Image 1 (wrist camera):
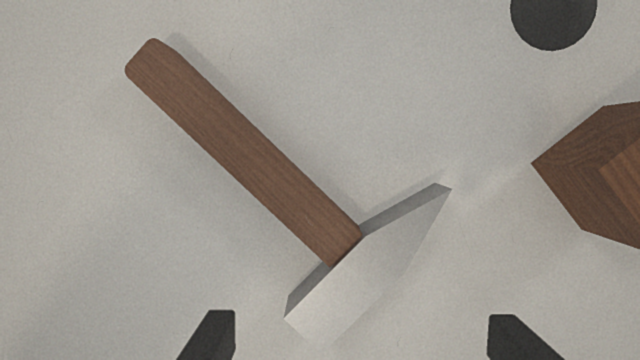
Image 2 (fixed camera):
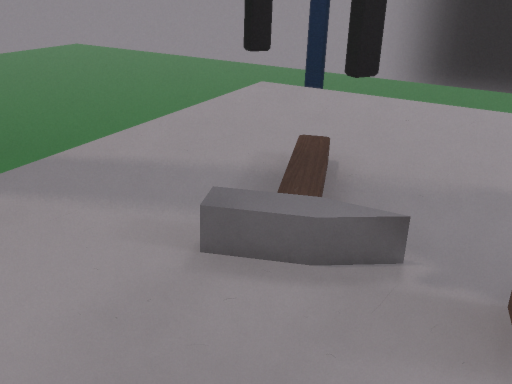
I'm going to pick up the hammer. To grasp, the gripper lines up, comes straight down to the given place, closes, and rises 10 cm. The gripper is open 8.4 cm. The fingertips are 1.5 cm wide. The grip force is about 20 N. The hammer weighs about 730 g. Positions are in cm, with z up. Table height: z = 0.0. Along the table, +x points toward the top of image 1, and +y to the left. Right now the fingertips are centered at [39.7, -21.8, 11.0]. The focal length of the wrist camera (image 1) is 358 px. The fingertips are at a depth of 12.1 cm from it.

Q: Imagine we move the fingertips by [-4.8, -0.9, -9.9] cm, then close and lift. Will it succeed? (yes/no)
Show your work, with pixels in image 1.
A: Open fingertips: [289, 319] and [423, 321]
Their height above the table: 1.1 cm
Way in: clear.
The fingers overlap it by 1.9 cm from their tips.
They meet a corner or a slope.
That's too steep for friction to hold.
Answer: no
